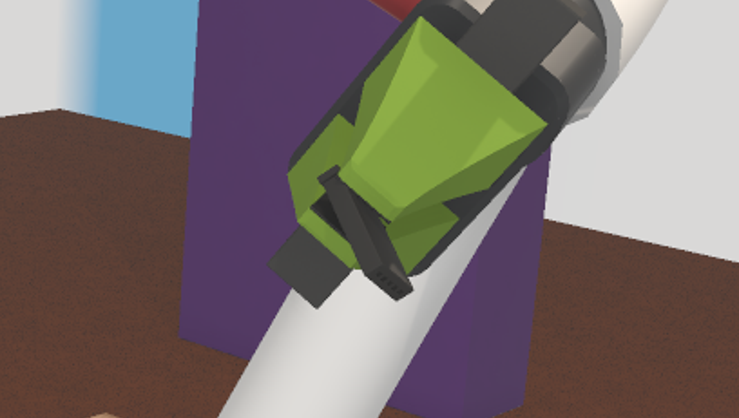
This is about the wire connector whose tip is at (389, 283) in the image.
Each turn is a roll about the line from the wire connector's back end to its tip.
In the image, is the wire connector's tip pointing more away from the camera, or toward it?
Toward
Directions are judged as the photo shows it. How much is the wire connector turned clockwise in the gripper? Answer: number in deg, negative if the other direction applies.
22
